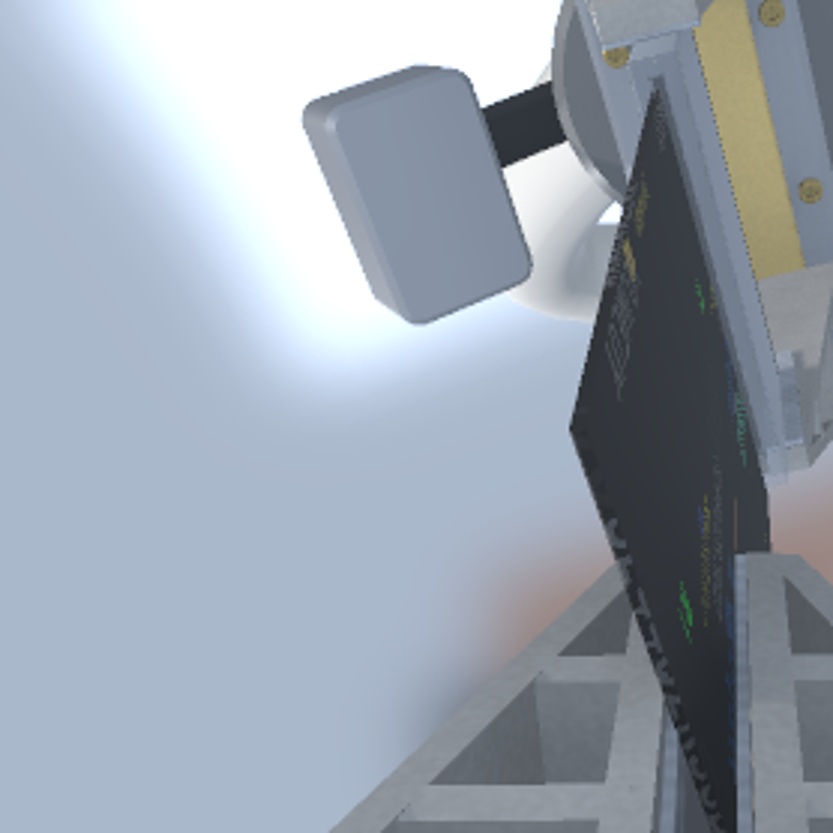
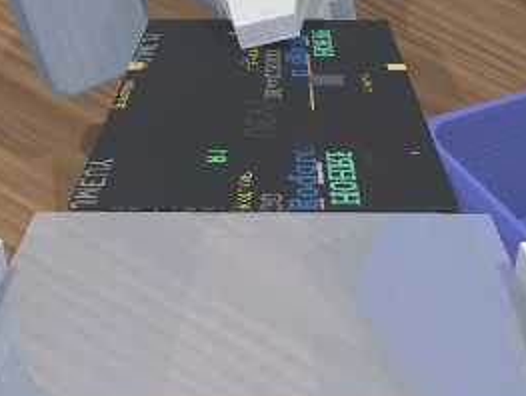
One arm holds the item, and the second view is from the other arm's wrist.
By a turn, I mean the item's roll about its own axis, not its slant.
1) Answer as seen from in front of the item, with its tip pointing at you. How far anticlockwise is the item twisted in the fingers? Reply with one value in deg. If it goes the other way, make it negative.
-14
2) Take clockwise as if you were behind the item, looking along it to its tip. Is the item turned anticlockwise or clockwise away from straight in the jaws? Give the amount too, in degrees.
14 degrees anticlockwise
